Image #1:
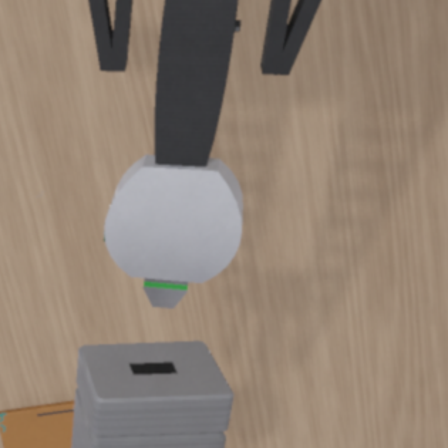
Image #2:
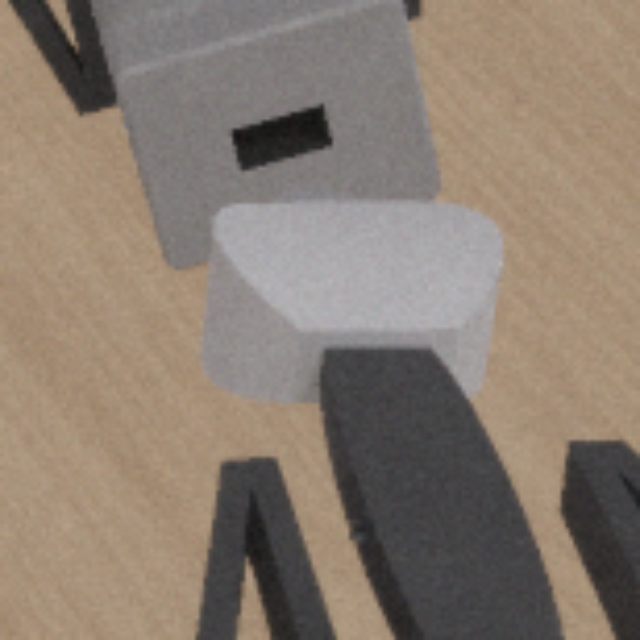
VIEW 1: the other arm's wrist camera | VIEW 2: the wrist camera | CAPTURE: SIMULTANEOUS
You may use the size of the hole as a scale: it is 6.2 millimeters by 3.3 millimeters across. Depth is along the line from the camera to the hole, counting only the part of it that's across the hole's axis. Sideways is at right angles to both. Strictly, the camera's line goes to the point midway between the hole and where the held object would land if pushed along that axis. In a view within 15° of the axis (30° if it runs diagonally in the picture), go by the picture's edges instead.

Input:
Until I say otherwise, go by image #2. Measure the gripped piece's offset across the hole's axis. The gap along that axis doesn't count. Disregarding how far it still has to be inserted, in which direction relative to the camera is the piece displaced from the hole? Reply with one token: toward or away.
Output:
toward
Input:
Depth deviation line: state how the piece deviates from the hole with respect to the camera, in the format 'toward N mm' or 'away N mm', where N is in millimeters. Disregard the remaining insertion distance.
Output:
toward 1.3 mm
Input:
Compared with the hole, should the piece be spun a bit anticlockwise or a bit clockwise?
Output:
anticlockwise
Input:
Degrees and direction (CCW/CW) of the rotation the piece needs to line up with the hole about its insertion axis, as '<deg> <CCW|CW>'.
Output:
18 CCW
